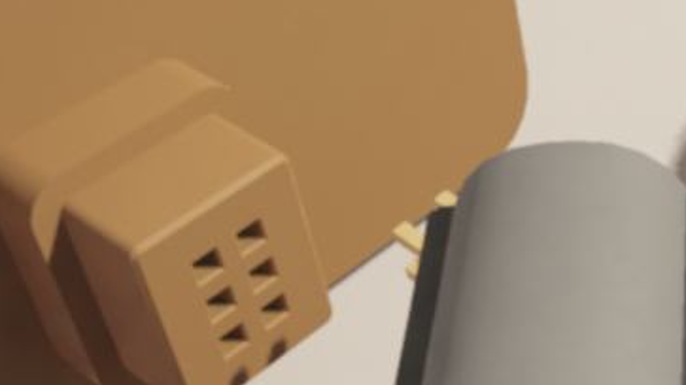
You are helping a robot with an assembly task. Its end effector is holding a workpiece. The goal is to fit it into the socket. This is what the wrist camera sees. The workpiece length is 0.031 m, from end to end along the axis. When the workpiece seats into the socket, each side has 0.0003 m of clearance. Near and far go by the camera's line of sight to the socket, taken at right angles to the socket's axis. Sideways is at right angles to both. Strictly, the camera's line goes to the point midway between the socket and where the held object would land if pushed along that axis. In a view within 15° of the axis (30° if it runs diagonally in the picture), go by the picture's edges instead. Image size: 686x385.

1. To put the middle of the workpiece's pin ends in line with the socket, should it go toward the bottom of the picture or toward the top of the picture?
down
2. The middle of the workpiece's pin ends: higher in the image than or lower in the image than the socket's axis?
higher
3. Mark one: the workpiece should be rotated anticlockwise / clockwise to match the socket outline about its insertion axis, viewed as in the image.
clockwise
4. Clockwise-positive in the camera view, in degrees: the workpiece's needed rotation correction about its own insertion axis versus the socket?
5°
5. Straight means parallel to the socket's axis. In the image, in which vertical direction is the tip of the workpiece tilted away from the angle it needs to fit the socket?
Up
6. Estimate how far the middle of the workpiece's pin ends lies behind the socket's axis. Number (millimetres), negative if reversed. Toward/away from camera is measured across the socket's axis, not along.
1.4
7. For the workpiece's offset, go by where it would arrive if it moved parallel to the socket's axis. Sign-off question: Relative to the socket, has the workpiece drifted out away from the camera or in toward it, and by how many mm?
Out away from the camera, 1.4 mm
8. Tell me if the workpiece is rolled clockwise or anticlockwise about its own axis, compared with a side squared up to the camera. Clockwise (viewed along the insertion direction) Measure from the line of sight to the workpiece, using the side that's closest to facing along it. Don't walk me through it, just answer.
clockwise
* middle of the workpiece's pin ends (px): (432, 252)
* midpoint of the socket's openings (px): (242, 289)
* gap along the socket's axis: 10.8 mm
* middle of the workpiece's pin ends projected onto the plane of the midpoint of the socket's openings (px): (328, 191)
